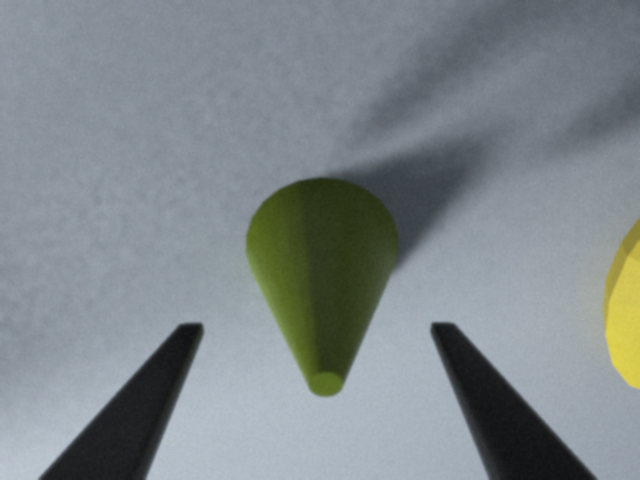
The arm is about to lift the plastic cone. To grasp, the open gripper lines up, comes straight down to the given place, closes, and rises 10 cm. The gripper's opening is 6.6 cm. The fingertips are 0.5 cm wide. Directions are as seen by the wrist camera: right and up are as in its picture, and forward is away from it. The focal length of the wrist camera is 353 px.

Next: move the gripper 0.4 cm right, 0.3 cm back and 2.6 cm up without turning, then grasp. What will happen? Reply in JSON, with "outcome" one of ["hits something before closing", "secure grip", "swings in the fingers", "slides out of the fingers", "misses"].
{"outcome": "misses"}

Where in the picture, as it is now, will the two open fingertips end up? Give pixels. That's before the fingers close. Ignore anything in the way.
(215, 240) and (447, 239)

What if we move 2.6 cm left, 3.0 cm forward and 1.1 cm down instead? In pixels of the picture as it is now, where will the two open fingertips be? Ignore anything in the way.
(161, 336) and (337, 336)

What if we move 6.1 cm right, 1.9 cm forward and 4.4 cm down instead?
(398, 442) and (589, 440)
